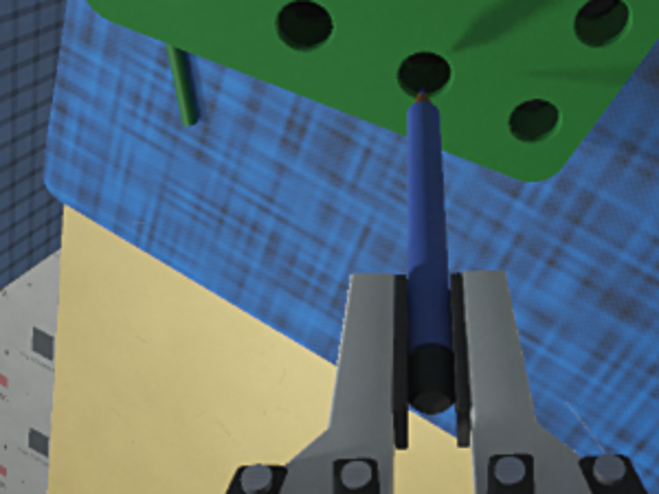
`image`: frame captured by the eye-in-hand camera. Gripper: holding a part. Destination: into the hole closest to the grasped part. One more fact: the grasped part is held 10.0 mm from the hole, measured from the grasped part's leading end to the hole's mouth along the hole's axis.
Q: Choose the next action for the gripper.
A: It's lined up and straight, so slide it straight in.
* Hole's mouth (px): (425, 75)
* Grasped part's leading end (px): (422, 90)
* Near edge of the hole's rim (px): (424, 52)
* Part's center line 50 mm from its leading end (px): (426, 211)
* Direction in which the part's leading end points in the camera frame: [-0.03, -0.62, 0.78]
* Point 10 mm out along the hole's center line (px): (425, 95)
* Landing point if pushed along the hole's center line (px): (422, 71)
